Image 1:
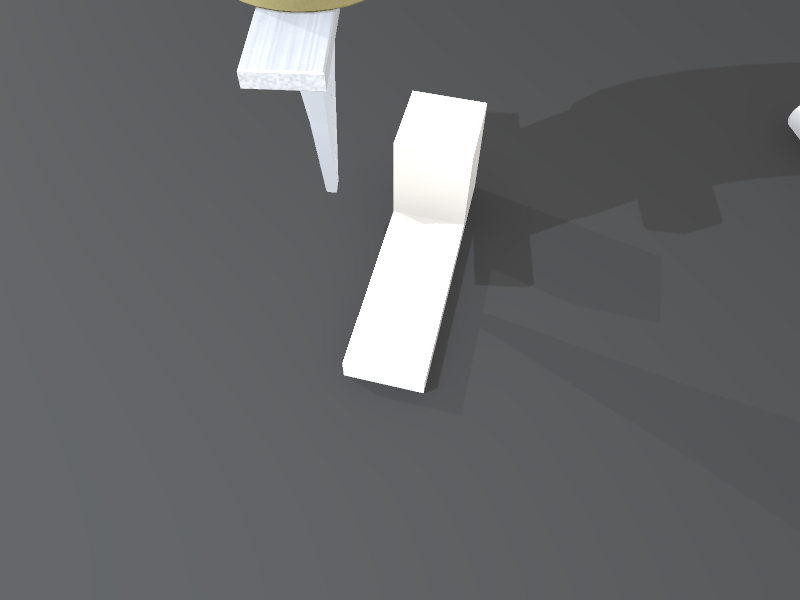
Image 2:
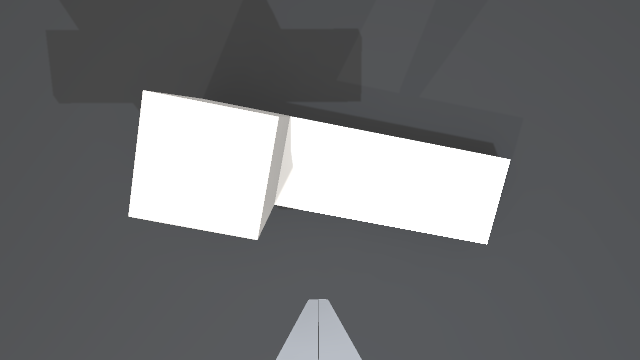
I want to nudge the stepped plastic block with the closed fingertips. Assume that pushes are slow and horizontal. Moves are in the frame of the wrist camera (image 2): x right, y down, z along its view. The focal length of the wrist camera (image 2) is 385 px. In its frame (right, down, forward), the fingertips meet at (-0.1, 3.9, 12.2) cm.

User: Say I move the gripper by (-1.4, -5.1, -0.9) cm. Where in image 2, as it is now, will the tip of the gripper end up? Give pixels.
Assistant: (269, 141)

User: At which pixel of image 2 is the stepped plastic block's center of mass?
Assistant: (282, 165)

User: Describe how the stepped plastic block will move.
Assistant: It slides along with almost no turn.

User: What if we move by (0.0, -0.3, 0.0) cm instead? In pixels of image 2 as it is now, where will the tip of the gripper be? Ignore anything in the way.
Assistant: (318, 296)

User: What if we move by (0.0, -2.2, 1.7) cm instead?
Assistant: (318, 228)
